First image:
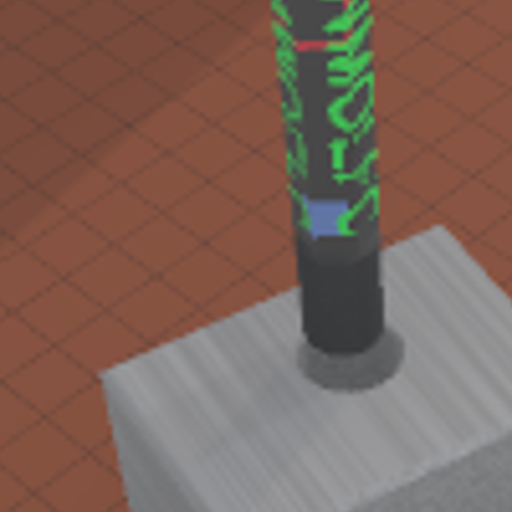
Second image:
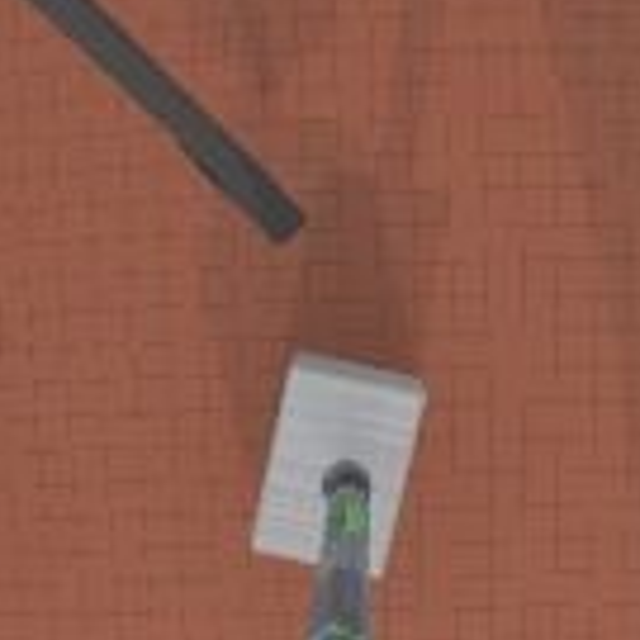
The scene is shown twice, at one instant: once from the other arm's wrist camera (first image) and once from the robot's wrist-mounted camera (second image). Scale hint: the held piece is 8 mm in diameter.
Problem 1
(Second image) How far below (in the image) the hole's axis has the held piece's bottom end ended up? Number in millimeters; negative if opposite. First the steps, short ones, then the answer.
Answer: Leading end at (350,488), hole at (346,486)
Gap along the axis ≈ 2.1 mm
Pushed straight in, it lands at (350,486)
Its miss has a component of 0.3 px down in the image
Scale that way ≈ 4.8 px/mm
Offset = 0.3 / 4.8 = 0.1 mm
Answer: 0.1

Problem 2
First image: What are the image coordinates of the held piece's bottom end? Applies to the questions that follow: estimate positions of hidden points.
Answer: (343,333)

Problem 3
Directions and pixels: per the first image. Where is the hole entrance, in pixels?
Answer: (350,352)

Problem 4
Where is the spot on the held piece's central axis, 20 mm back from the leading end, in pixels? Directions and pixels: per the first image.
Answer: (333,180)

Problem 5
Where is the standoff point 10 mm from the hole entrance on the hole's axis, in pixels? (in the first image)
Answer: (345,280)

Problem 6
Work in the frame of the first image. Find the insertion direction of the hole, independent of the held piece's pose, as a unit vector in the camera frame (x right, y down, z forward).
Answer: [0.00, 0.63, 0.78]

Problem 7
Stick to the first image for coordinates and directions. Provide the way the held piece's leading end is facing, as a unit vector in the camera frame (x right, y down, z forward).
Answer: [0.00, 0.63, 0.78]

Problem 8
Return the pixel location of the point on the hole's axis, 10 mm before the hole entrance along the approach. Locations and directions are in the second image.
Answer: (345,496)

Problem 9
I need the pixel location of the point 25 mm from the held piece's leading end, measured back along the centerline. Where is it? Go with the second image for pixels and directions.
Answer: (348,516)

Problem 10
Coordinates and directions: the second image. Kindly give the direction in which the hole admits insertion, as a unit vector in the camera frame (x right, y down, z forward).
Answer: [0.04, -0.22, 0.97]

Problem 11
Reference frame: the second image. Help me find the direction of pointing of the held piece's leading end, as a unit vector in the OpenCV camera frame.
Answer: [0.04, -0.22, 0.97]

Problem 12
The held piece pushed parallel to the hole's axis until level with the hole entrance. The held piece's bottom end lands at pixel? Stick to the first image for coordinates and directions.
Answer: (344,347)
